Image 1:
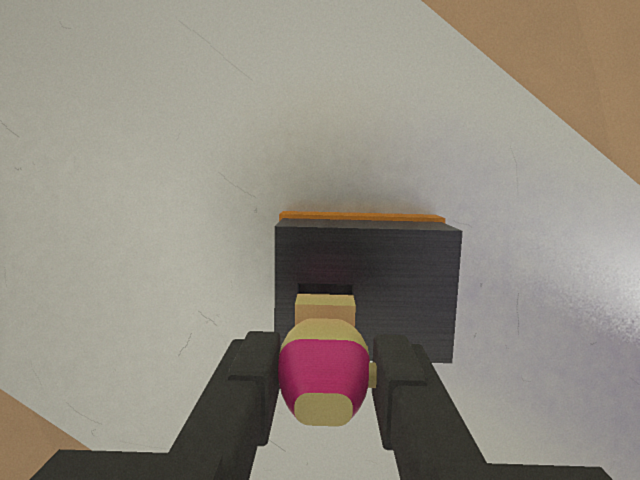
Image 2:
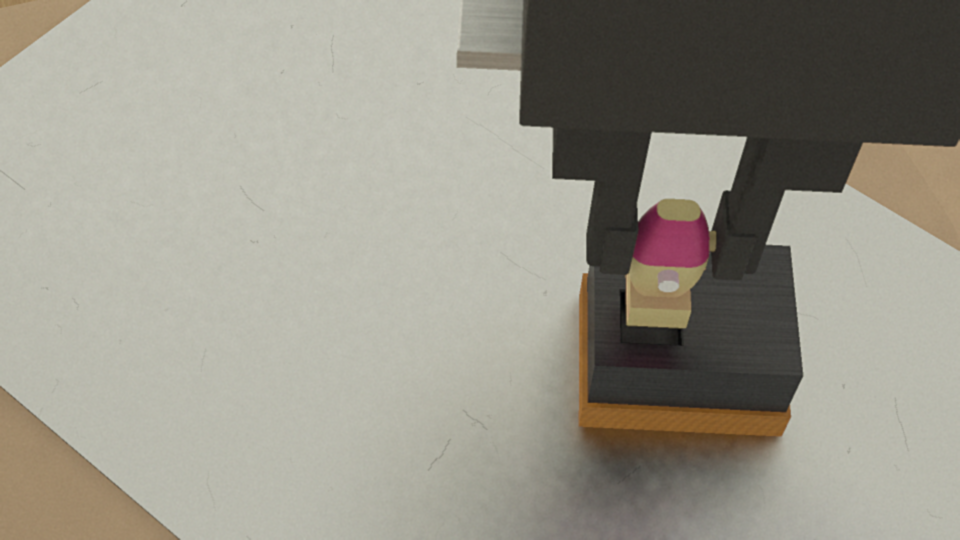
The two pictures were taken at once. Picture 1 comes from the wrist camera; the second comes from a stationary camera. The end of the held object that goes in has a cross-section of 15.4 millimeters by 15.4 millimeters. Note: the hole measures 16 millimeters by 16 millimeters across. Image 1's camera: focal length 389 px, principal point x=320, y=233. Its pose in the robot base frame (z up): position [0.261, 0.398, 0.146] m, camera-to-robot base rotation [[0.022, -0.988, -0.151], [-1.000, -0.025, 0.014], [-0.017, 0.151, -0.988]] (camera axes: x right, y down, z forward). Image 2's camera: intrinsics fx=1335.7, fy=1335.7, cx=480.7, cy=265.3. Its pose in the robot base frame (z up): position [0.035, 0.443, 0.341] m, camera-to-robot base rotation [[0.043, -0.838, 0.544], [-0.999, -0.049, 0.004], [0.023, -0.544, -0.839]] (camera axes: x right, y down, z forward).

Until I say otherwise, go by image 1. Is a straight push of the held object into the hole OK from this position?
Yes. It's lined up and straight, so slide it straight in.
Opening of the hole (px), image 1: x=324, y=310
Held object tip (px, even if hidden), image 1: x=324, y=320
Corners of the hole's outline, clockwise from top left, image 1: x=298, y=284, x=352, y=286, x=350, y=336, x=298, y=335
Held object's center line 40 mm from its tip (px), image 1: x=323, y=402
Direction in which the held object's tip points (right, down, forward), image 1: [0.02, -0.15, 0.99]
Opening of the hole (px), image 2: x=651, y=317
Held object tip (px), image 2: x=655, y=302
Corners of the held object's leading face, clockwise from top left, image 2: x=626, y=277, x=681, y=280, x=684, y=328, x=627, y=325
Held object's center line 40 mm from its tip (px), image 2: x=677, y=215
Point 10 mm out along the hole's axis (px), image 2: x=656, y=297
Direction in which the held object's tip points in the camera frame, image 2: [-0.02, 0.54, 0.84]
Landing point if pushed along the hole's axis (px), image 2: x=651, y=317
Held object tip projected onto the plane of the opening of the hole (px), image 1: x=324, y=310
